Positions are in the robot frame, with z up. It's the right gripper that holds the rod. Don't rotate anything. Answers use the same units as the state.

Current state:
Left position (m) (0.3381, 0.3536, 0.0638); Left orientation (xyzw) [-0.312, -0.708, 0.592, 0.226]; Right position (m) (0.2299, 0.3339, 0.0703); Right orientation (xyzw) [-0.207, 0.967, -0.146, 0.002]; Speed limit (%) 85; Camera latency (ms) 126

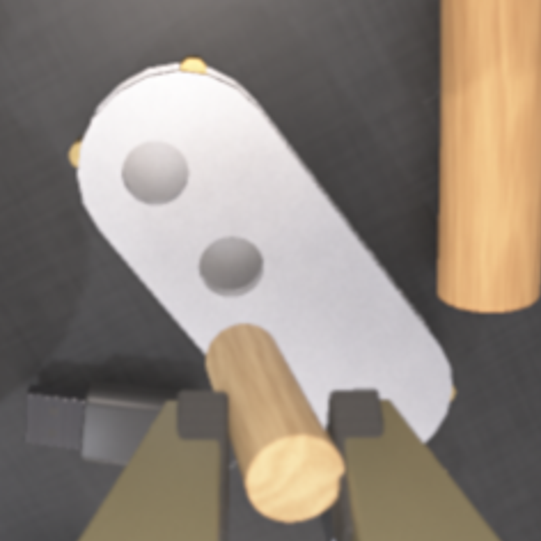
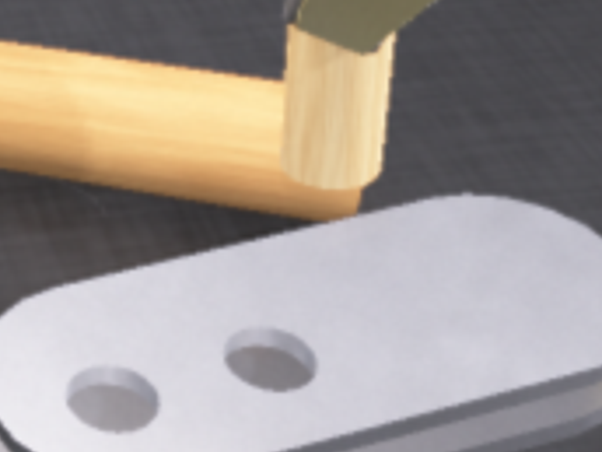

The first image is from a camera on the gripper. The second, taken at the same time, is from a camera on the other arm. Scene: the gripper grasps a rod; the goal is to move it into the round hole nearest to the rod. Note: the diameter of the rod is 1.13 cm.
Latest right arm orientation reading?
[-0.207, 0.967, -0.146, 0.002]
